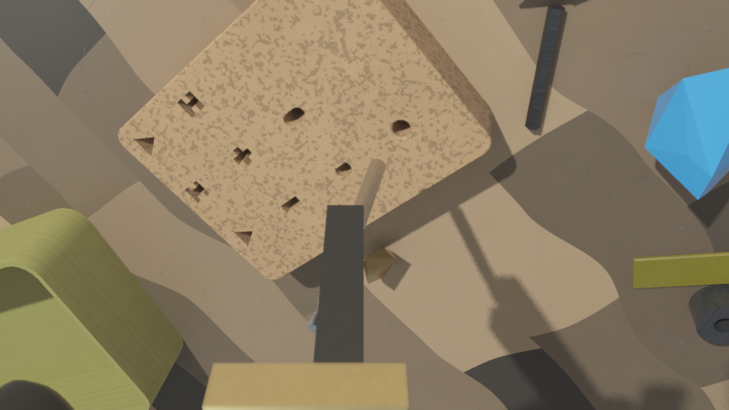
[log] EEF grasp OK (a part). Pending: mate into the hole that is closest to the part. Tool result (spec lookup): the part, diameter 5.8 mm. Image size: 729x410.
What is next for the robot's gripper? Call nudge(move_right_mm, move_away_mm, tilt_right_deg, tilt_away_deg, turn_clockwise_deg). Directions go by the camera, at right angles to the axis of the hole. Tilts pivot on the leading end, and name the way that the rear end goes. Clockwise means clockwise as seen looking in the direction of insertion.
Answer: nudge(4.7, -0.1, 2, 1, 0)
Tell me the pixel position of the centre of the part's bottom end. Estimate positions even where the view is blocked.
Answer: (377, 165)
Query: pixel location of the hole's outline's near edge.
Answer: (403, 121)
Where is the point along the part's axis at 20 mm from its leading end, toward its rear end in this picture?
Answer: (366, 195)
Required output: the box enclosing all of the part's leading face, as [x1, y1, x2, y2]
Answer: [371, 159, 384, 171]
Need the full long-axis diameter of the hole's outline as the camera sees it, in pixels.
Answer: 19 px
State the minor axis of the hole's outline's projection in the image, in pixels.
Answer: 17 px
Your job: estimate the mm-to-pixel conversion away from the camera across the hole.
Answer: 2.3
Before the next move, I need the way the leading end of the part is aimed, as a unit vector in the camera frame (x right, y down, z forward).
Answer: [0.20, -0.54, 0.82]
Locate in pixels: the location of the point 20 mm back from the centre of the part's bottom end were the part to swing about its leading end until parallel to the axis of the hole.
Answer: (367, 197)
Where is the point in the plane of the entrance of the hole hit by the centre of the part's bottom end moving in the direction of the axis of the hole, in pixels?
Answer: (389, 126)
